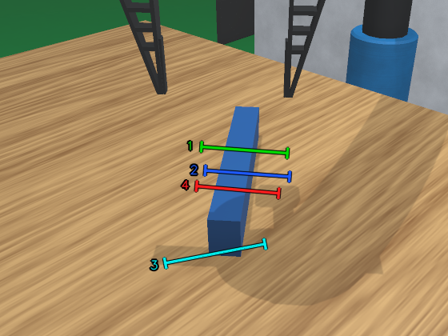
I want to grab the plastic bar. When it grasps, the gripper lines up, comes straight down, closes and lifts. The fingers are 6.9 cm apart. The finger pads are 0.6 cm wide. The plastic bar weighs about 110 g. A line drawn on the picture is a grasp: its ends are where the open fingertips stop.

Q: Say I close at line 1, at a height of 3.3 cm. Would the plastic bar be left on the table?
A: Yes
